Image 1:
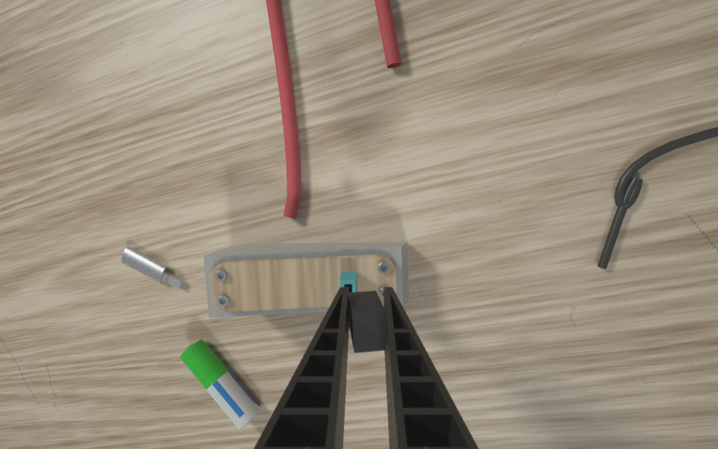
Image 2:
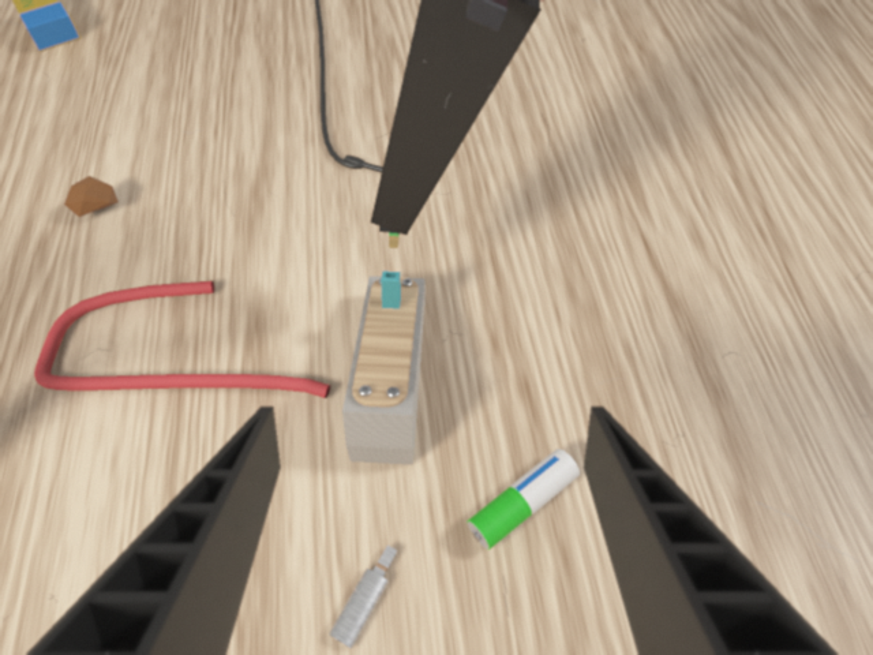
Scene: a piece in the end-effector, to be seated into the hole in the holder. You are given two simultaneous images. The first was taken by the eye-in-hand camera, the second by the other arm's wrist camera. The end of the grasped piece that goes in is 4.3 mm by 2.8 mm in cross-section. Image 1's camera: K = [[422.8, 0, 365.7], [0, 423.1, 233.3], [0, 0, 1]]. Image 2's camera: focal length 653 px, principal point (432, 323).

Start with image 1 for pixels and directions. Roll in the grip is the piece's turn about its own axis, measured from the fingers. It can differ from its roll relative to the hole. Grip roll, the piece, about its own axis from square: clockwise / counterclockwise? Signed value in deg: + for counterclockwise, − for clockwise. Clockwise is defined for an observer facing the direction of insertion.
+2
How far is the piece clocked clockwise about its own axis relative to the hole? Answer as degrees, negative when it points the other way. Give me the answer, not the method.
0
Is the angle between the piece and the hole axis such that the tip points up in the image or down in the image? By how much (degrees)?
up, 3 degrees
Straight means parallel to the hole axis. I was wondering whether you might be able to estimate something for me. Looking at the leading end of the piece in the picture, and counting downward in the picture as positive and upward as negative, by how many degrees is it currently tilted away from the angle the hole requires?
-3°
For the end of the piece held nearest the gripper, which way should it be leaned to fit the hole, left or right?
left
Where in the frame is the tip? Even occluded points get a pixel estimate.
(360, 299)
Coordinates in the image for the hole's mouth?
(348, 289)
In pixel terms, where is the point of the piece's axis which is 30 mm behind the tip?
(369, 331)
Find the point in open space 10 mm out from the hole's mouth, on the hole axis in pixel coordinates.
(347, 296)
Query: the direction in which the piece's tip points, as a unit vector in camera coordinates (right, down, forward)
[-0.11, -0.16, 0.98]
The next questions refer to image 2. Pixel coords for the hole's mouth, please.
(390, 275)
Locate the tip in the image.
(393, 247)
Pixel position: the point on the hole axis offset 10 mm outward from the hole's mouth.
(390, 256)
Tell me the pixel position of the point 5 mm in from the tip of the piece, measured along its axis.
(394, 237)
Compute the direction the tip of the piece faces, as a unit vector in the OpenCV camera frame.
[-0.08, 0.80, 0.60]
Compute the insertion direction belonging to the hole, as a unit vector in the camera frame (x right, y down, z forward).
[-0.02, 0.74, 0.67]
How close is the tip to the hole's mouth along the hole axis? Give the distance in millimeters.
11.9 mm
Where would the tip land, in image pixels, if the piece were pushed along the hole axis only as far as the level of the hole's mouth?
(394, 269)
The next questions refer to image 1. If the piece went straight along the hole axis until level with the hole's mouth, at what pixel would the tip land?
(359, 291)
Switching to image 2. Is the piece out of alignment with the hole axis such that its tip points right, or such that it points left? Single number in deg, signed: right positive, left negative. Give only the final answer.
-4
